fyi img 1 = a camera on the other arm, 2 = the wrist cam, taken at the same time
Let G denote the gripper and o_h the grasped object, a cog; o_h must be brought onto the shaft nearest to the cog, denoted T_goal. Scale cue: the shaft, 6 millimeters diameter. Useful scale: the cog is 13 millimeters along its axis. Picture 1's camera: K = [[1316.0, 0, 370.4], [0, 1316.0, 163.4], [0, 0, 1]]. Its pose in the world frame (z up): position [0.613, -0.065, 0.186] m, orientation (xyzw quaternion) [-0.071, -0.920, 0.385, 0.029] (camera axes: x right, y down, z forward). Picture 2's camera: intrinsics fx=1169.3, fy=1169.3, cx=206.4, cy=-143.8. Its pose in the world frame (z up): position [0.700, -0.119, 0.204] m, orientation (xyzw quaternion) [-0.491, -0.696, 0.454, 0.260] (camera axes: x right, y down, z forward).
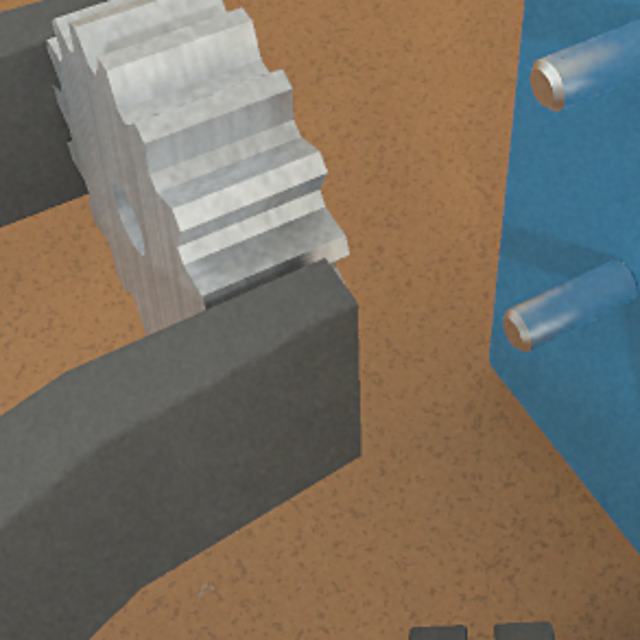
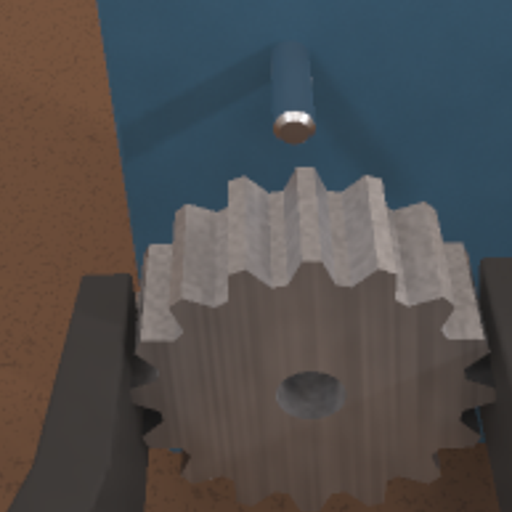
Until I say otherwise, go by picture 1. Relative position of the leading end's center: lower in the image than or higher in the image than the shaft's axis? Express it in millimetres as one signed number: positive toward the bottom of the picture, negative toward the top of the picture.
-3
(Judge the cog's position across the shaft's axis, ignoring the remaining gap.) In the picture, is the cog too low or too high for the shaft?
It's too high in the picture.
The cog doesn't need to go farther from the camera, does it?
Yes, it does.
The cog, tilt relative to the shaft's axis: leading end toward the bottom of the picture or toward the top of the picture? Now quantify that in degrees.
0.0°
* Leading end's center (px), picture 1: (256, 168)
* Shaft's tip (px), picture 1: (541, 88)
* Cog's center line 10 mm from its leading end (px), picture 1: (158, 206)
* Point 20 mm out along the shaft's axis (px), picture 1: (378, 153)
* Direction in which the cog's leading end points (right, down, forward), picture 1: [0.87, -0.35, 0.35]
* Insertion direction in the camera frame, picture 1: [0.87, -0.35, 0.35]
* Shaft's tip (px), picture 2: (294, 132)
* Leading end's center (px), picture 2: (304, 296)
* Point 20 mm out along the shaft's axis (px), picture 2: (301, 238)
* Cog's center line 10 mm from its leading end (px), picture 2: (309, 371)
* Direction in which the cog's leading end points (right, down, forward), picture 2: [0.02, -0.46, 0.89]
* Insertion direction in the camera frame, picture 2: [0.02, -0.46, 0.89]
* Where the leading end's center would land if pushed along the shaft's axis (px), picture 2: (292, 106)
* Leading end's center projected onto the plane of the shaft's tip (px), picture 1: (545, 54)
